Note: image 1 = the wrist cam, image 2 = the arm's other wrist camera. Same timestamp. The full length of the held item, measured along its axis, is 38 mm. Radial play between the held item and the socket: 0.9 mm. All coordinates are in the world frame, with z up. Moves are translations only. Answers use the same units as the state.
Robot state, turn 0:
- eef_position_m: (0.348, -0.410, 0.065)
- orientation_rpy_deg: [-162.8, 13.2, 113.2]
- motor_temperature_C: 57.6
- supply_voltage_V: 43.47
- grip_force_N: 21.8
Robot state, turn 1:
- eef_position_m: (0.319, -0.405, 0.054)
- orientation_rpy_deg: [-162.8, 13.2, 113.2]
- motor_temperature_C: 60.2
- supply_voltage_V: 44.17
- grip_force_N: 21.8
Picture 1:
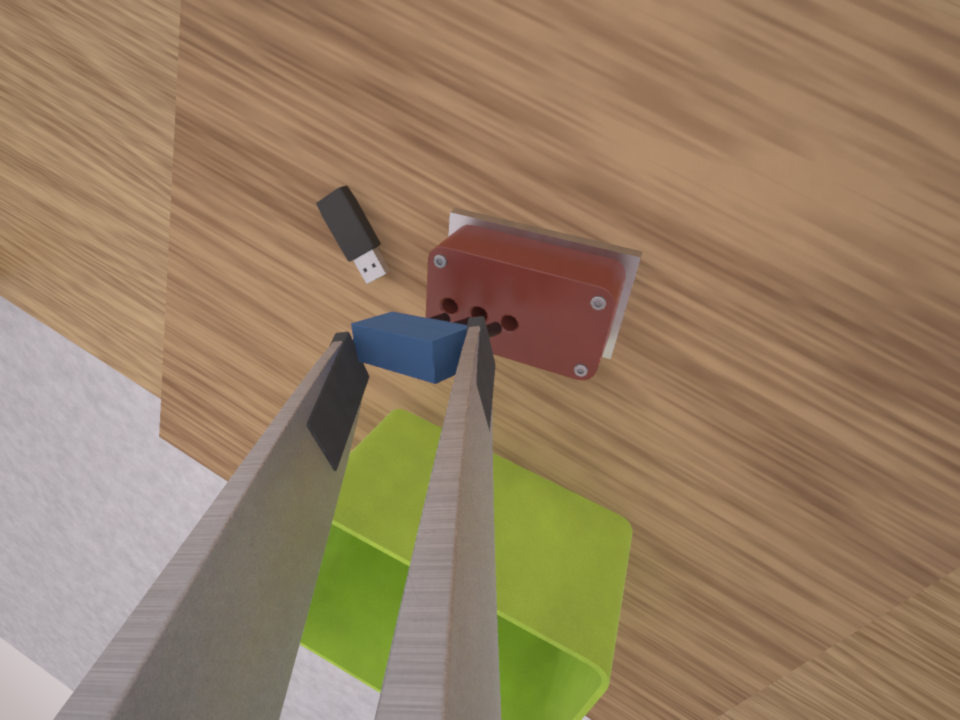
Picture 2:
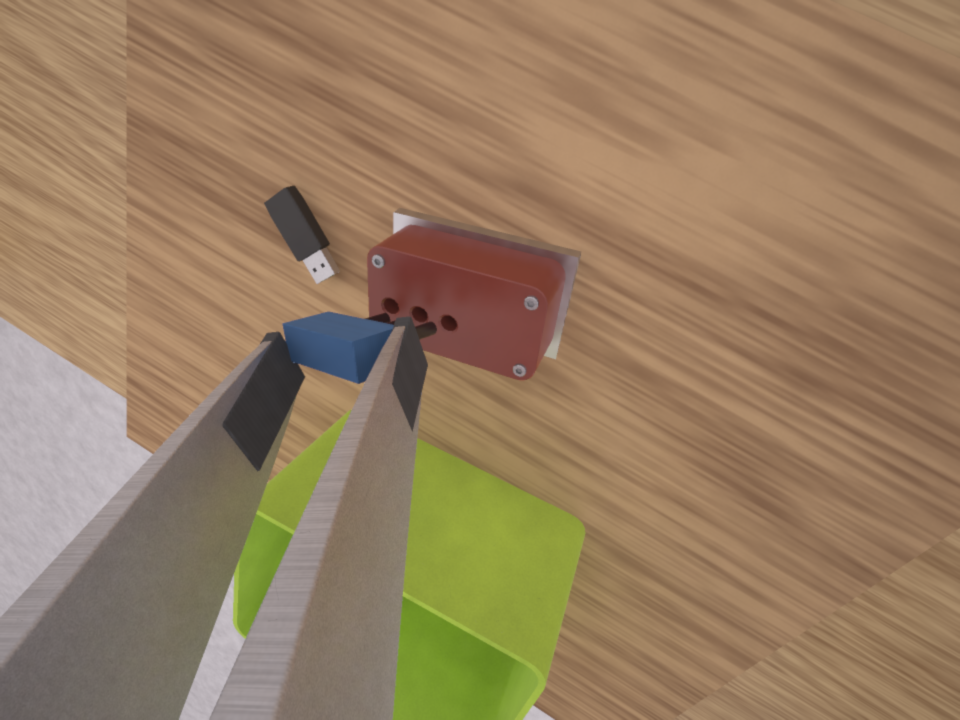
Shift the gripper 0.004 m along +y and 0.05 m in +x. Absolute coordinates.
(0.369, -0.401, 0.054)
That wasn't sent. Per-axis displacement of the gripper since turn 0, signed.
(-0.029, 0.005, -0.011)
